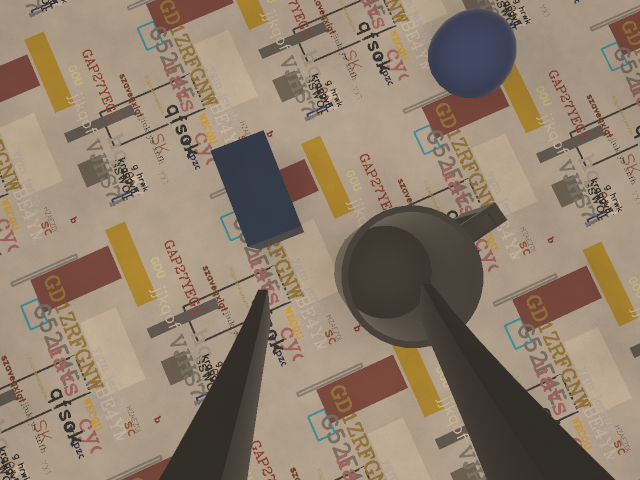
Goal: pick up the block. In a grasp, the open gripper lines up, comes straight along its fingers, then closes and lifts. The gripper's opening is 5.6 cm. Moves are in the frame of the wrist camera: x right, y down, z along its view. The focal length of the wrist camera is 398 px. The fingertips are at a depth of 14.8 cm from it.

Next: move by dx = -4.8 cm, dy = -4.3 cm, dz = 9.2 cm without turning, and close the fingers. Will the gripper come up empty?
Yes.

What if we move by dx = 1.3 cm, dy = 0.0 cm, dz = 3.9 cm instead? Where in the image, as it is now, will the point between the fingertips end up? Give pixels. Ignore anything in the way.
[368, 289]

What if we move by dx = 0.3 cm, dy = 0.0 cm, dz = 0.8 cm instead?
[352, 299]

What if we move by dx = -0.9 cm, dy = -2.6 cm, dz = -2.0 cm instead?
[322, 232]
